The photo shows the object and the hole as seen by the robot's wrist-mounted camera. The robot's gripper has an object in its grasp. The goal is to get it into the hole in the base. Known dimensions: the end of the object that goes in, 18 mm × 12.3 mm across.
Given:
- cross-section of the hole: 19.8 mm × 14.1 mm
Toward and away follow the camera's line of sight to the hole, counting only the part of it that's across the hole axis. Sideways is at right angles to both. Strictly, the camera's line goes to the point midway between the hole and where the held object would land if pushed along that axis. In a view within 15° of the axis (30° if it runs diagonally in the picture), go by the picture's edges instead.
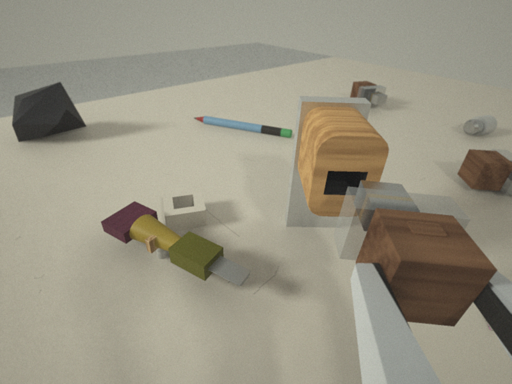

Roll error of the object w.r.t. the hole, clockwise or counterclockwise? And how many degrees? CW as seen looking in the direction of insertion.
clockwise, 3°

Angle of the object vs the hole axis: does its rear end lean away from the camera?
no

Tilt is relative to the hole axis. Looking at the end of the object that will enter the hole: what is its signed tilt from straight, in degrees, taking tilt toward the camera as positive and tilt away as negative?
-3°
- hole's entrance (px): (345, 183)
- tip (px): (376, 193)
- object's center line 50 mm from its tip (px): (422, 281)
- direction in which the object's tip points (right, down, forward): [0.06, -0.54, 0.84]
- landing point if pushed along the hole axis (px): (365, 175)
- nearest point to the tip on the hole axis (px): (354, 201)
